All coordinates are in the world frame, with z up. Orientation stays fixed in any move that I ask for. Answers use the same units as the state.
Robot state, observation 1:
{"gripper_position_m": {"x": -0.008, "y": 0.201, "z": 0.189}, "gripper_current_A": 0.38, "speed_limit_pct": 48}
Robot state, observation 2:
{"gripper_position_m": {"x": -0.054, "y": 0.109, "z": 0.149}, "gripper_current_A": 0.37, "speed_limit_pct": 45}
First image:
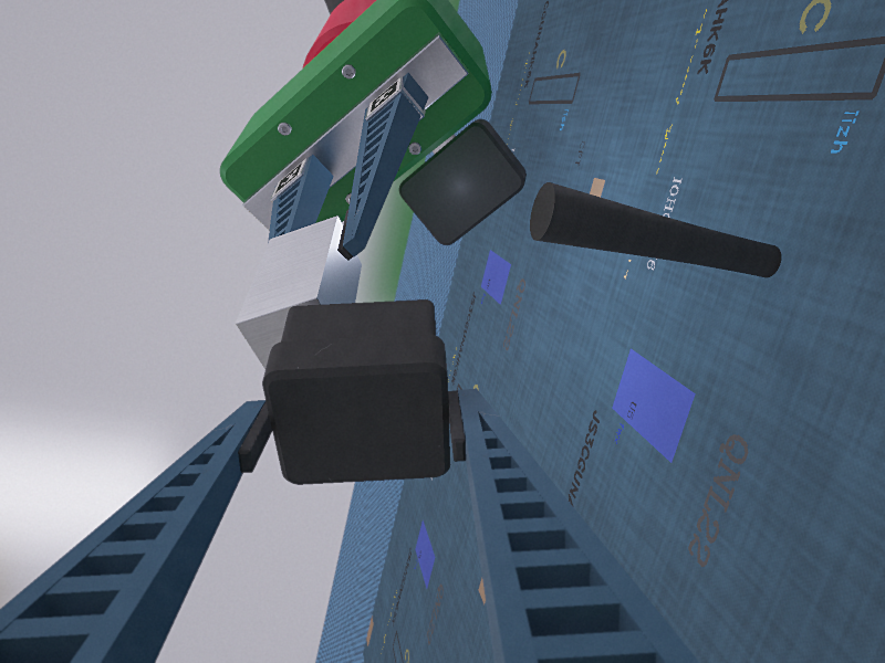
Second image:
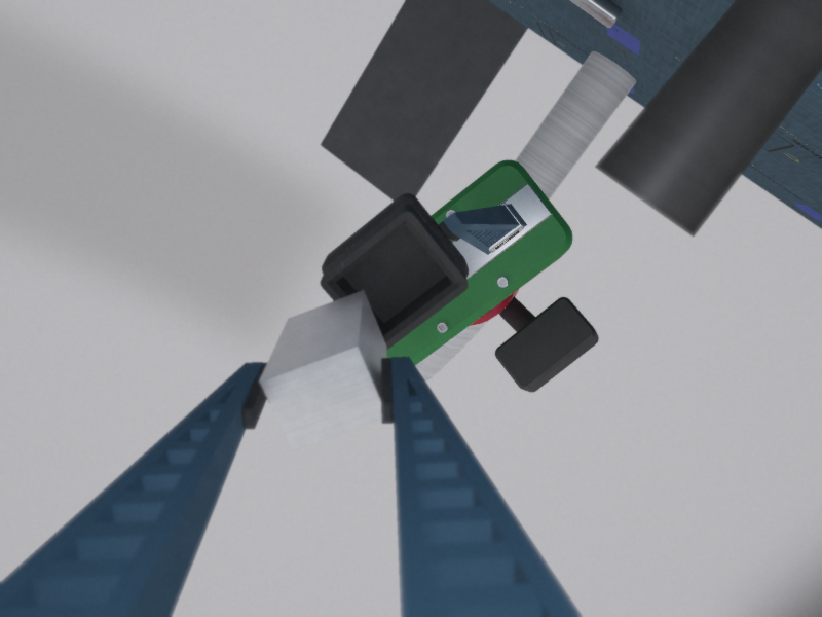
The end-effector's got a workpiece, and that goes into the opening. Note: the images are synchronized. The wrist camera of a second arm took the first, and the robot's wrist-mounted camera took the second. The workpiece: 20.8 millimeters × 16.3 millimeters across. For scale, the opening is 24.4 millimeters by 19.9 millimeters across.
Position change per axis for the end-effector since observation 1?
{"x": -0.046, "y": -0.092, "z": -0.040}
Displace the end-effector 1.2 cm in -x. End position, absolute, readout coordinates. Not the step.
{"x": -0.066, "y": 0.109, "z": 0.149}
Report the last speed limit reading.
45%
